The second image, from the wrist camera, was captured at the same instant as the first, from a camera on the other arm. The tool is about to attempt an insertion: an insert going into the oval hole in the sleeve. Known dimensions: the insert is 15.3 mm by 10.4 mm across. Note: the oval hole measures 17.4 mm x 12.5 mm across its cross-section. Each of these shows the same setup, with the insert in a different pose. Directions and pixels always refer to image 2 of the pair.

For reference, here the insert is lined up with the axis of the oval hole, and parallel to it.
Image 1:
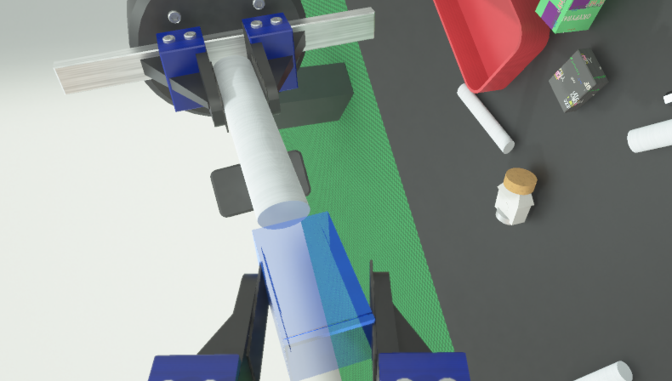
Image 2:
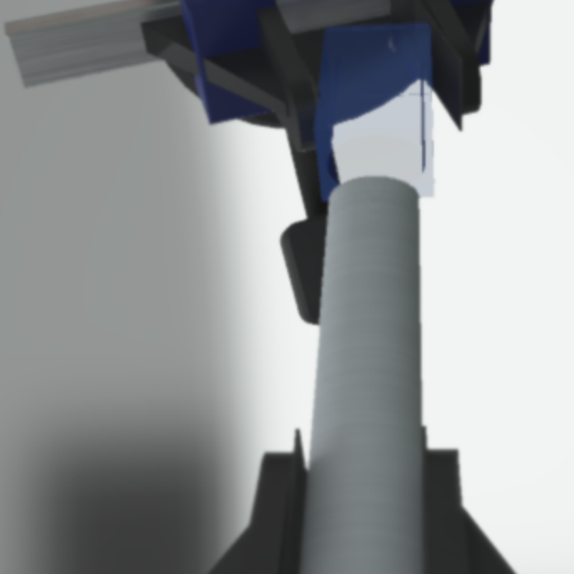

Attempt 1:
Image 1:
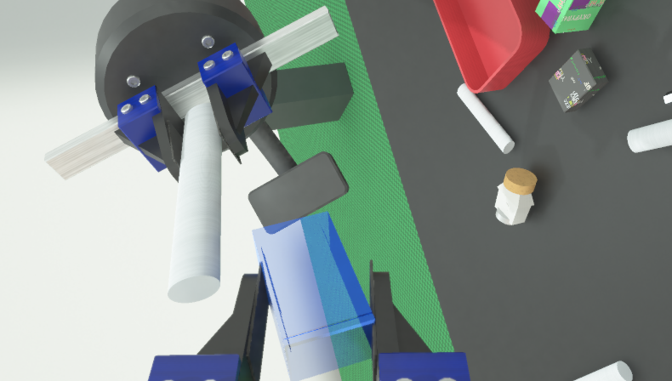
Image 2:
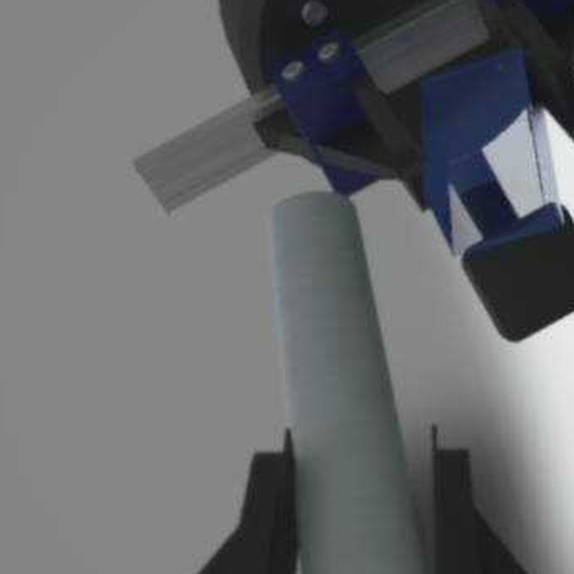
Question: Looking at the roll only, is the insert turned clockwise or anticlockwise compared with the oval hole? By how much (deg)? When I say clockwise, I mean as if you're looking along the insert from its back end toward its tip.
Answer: 19° clockwise
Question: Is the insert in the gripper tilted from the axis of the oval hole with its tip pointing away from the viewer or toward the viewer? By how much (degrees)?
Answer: 4° away
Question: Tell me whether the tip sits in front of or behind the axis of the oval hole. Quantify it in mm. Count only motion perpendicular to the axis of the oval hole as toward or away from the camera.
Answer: 1 mm in front
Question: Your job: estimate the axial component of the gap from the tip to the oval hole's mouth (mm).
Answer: 3

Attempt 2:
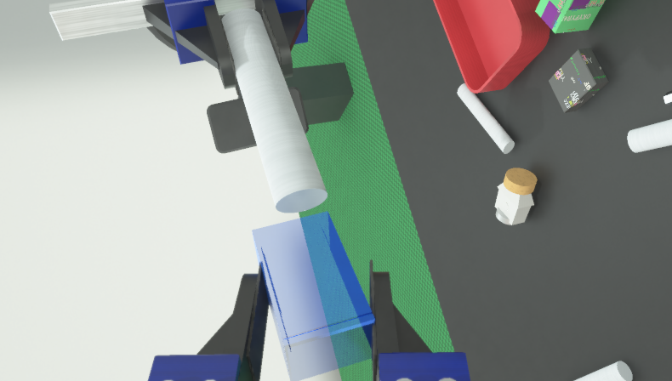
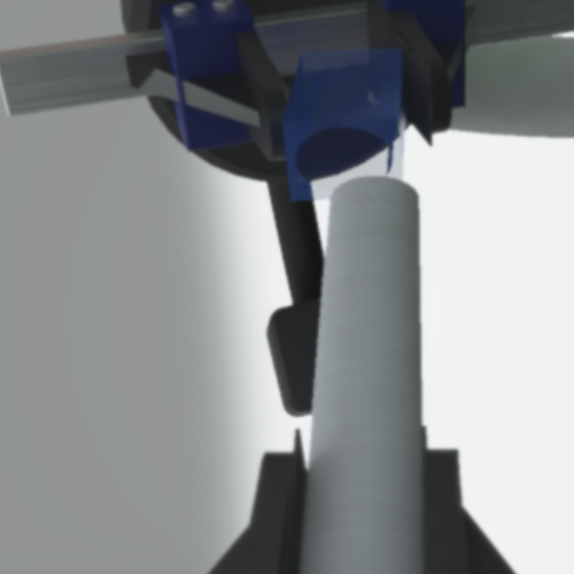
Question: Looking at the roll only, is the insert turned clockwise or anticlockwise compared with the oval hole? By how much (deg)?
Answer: 0°
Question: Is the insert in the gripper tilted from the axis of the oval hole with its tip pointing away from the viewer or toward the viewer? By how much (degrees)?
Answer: 11° toward
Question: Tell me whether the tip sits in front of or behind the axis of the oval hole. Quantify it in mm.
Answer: 1 mm behind
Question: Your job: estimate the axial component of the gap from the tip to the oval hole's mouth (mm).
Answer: 12
